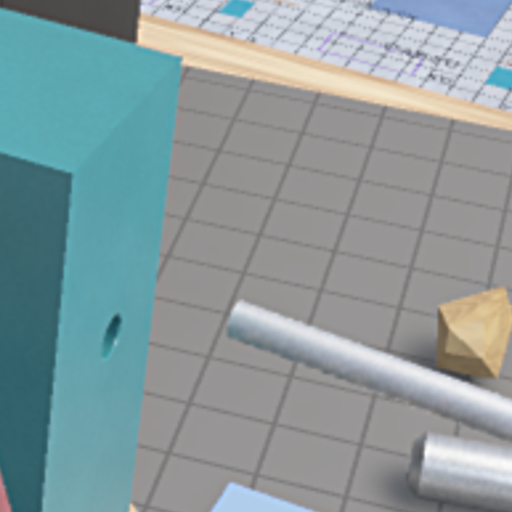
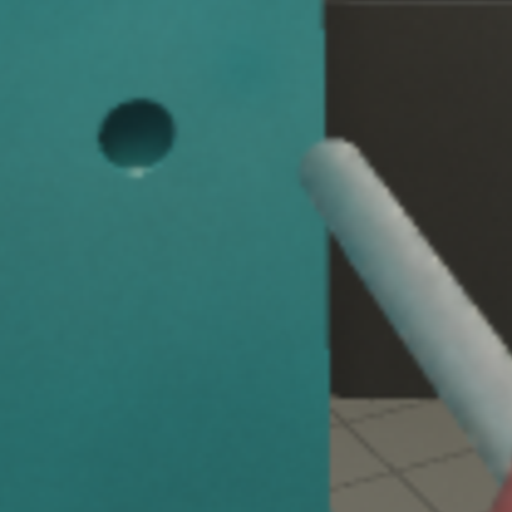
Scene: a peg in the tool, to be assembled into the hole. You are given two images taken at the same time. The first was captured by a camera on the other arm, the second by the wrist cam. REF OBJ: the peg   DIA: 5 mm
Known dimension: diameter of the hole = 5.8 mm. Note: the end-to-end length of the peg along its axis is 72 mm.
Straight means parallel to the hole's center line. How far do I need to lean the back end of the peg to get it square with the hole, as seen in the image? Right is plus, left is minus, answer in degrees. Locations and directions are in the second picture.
2°
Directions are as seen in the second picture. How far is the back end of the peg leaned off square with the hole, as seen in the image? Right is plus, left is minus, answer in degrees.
-2°
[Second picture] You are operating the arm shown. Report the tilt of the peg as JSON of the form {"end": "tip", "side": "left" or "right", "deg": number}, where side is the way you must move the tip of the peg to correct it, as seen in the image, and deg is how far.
{"end": "tip", "side": "left", "deg": 2}
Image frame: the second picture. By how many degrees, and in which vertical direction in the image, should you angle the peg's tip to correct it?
2° down
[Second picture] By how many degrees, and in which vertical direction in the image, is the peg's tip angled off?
2° up
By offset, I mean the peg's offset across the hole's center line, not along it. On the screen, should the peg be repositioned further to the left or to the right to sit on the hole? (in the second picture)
It should be repositioned further to the left.
